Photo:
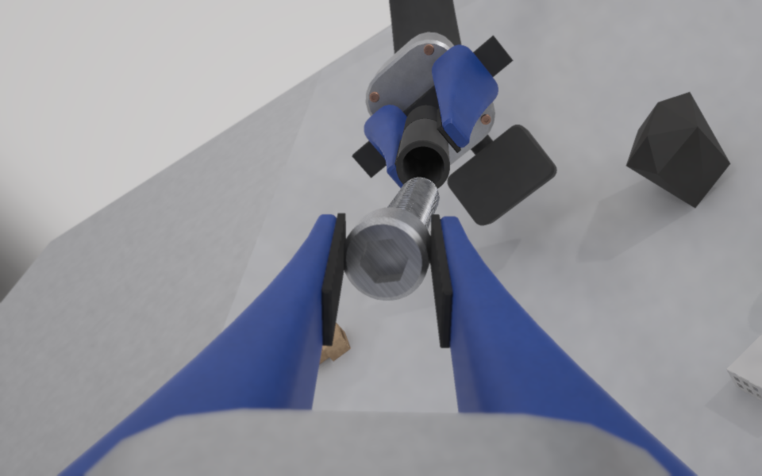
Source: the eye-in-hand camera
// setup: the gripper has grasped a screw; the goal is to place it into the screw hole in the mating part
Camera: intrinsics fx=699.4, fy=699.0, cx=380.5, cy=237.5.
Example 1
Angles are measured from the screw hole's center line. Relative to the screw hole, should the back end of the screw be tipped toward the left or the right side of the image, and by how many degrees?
Toward the right side, 5.7 degrees

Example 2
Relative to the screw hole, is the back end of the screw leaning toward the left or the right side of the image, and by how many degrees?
Toward the left side, 5.7 degrees

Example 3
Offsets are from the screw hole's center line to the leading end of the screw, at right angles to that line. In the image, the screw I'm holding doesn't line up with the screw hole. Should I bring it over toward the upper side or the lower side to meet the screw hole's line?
upper

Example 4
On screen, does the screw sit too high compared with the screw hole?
No

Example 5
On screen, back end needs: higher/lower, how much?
Lower, 3.8°
